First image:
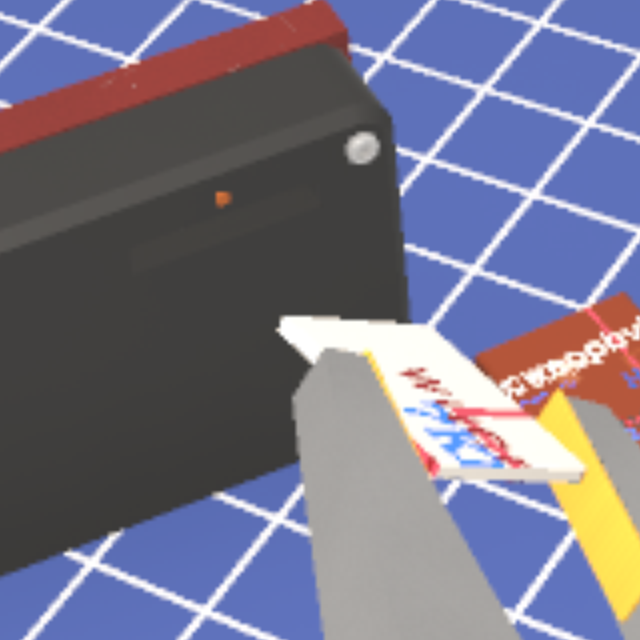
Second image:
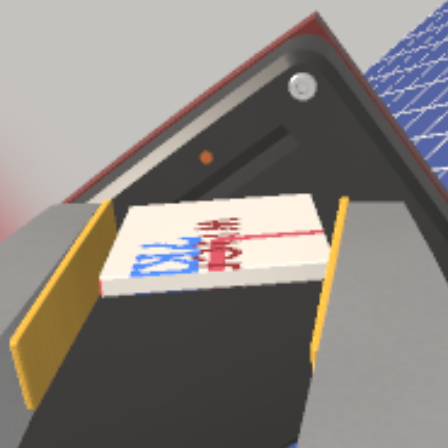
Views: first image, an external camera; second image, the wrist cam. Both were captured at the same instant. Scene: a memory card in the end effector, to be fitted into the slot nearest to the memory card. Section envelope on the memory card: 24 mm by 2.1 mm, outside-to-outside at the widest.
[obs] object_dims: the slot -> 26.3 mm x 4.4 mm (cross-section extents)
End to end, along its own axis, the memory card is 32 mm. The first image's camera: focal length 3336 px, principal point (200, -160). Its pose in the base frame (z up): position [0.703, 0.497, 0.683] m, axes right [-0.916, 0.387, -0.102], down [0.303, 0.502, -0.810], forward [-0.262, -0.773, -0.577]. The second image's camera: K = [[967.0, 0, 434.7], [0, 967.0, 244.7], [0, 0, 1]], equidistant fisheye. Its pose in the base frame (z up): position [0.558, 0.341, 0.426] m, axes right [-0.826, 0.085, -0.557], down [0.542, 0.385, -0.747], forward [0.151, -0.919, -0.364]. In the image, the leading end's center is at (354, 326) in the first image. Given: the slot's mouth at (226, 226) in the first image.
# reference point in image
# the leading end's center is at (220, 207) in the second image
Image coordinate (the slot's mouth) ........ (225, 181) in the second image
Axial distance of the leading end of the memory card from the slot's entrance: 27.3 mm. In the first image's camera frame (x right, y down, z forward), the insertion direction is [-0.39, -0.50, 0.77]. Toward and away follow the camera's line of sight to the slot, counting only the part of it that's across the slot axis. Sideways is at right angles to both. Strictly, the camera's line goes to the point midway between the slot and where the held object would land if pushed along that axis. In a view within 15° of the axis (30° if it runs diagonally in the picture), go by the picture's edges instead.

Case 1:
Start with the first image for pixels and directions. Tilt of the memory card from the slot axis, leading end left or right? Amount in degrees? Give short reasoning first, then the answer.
Leading end at (354, 326)
30 mm back along its center line: (502, 464)
If it were straight, that would be at (465, 488)
The difference has a component of 44.0 px right
At about 8.75 px/mm, that's 44.0 / 8.75 = 5.0 mm
Its tail end leans asin(5.0 / 30) = 10° that way, so its leading end points left
Answer: 10° left
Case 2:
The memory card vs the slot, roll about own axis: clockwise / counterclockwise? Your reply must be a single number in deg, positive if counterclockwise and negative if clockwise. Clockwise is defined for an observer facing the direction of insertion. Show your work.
Across its leading end, its midline runs from (350, 334) to (357, 319)
Matched to the slot, that would run from (355, 333) to (353, 320)
So it's rolled about 34° clockwise
Answer: -34
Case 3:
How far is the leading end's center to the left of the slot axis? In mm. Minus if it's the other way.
-6.2
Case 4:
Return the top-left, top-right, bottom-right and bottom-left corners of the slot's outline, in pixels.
(128, 248), (318, 179), (321, 205), (132, 274)
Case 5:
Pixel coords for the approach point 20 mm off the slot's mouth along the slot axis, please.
(290, 323)
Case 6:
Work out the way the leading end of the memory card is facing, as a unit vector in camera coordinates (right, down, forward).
[-0.53, -0.42, 0.74]
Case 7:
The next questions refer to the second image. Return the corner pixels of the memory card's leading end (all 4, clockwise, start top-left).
(130, 206), (309, 193), (310, 208), (132, 221)
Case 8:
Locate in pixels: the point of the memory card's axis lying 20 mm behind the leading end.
(218, 247)
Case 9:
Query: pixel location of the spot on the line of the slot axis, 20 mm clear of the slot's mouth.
(209, 226)
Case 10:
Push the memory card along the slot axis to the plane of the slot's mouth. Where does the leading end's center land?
(241, 147)
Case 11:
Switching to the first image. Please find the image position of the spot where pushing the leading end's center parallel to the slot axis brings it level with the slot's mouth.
(263, 195)
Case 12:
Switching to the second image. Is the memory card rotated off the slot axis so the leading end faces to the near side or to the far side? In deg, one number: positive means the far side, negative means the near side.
+9
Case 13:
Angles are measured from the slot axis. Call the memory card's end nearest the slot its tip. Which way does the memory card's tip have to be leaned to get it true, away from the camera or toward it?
Toward
